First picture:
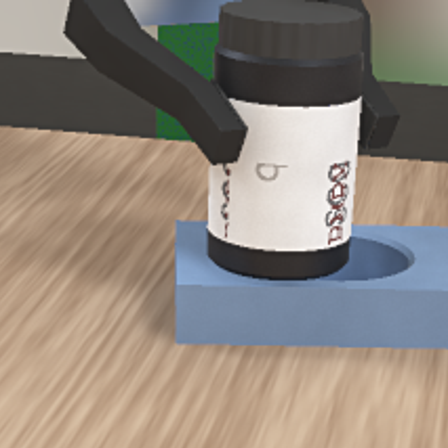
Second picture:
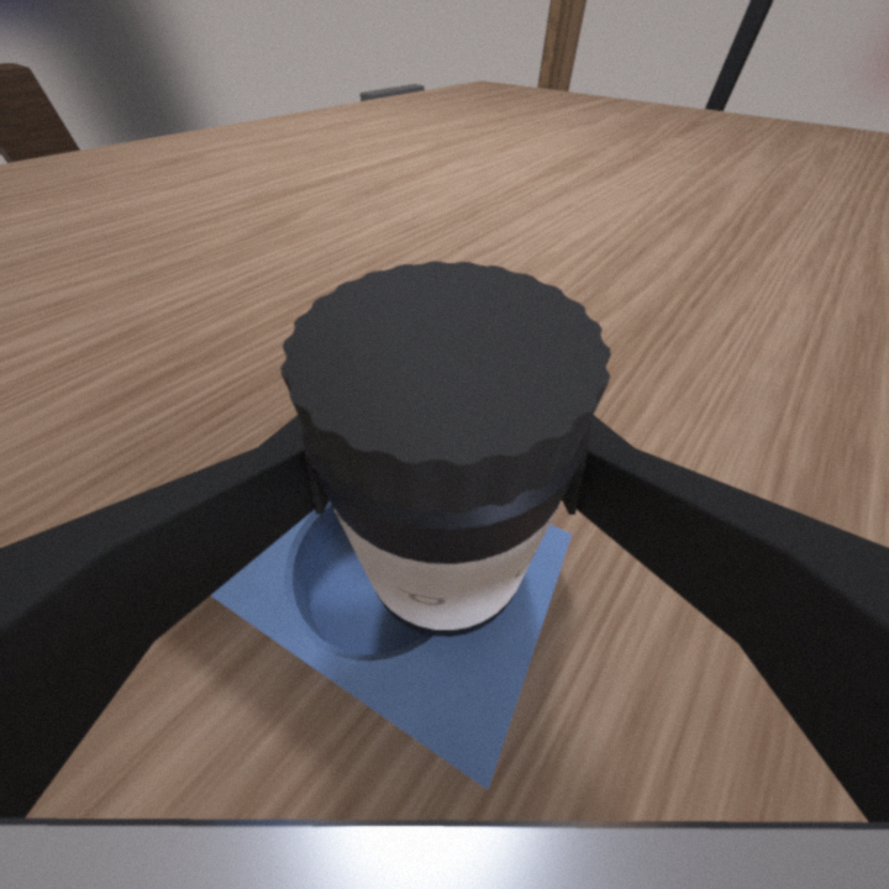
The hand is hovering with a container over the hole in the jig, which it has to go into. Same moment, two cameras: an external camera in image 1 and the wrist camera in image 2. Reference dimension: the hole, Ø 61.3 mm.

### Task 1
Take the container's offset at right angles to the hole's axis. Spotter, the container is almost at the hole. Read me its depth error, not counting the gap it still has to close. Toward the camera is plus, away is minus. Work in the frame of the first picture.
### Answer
+13.0 mm
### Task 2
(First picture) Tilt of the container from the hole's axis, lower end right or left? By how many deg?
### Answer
0 deg
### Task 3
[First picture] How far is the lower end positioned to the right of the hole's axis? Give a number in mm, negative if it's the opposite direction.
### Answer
-19.6
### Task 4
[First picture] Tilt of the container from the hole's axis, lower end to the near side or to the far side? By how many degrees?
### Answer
1 deg to the near side
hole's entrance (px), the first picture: x=329, y=253
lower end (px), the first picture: x=277, y=259
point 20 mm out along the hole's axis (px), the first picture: x=333, y=202
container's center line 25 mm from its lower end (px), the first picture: x=281, y=194
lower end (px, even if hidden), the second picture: x=445, y=554
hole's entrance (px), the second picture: x=379, y=555
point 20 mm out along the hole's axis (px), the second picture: x=371, y=530
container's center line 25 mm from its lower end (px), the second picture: x=445, y=523
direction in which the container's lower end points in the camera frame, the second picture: [0.00, 0.62, 0.78]
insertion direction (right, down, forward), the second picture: [-0.01, 0.63, 0.78]
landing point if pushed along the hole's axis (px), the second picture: x=445, y=555
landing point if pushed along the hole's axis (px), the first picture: x=277, y=260
